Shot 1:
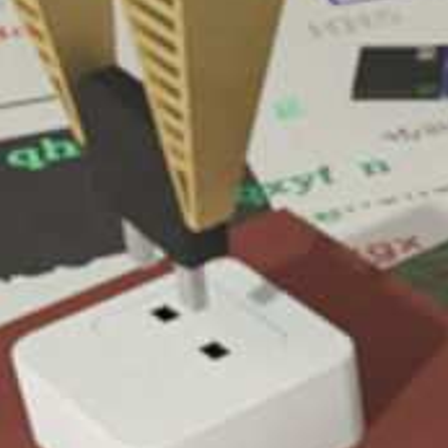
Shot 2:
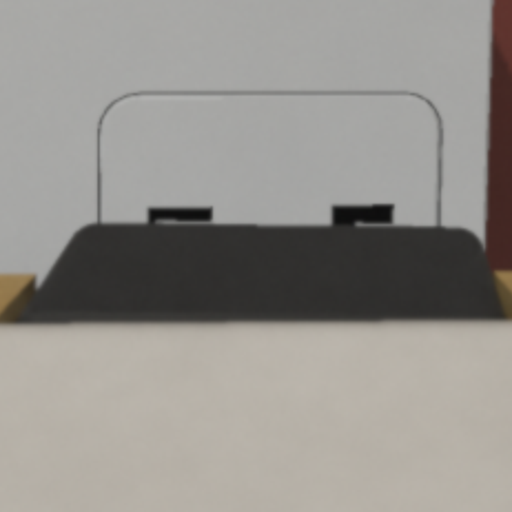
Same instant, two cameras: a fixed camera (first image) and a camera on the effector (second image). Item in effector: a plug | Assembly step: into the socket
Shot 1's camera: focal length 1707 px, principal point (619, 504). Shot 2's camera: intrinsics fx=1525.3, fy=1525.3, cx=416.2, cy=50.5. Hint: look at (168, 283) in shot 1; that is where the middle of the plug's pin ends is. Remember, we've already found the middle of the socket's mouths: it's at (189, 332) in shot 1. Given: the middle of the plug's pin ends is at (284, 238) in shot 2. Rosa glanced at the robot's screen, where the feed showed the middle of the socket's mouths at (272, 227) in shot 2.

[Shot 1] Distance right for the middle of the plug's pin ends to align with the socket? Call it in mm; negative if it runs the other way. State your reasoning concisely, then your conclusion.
Tip at (168, 283), socket at (189, 332)
Gap along the axis ≈ 14.8 mm
Pushed straight in, it lands at (179, 335)
Its miss has a component of 11.0 px left
Scale that way ≈ 4.23 px/mm
Offset = 11.0 / 4.23 = 2.6 mm
Answer: 2.6
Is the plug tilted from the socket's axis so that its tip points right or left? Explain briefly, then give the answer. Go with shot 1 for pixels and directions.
Tip at (168, 283)
30 mm back along its center line: (154, 175)
If it were straight, that would be at (145, 169)
The difference has a component of 7.0 px right
At about 4.57 px/mm, that's 7.0 / 4.57 = 1.5 mm
Its tail end leans asin(1.5 / 30) = 3° that way, so its tip points left
Answer: left
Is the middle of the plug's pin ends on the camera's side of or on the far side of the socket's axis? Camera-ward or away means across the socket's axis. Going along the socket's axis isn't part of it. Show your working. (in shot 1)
Shot 1: tip at (168, 283), socket at (189, 332)
Shot 2: tip at (284, 238), socket at (272, 227)
Let g be the gap along the axis, d the offset away from shot 1's camera, and s the offset to the right in shot 1
s ≈ -2.6 mm
In shot 1 it looks 12.1 mm out along the axis: 0.84 g + 0.54 d = 12.1
In shot 2 it looks 1.1 mm across the axis (right is positive): 0.78 d - 0.63 s = 1.1
Solving: g = 14.8 mm, d = -0.7 mm
Answer: camera's side
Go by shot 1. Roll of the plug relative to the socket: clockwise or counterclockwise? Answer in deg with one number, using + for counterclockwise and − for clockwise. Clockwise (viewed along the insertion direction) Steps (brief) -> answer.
Across its tip, its midline runs from (161, 286) to (175, 280)
Matched to the socket, that would run from (161, 286) to (175, 280)
So it's rolled about 0°
Answer: 0
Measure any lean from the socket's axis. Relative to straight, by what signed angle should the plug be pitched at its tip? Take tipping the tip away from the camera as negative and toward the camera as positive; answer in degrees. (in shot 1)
+5°
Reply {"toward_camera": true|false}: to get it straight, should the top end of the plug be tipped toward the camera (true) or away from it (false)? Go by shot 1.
{"toward_camera": false}
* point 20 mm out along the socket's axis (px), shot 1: (175, 261)
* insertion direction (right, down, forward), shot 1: [0.00, 0.77, 0.64]
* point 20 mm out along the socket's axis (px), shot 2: (282, 275)
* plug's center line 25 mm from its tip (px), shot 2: (274, 309)
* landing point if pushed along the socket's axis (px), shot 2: (276, 206)
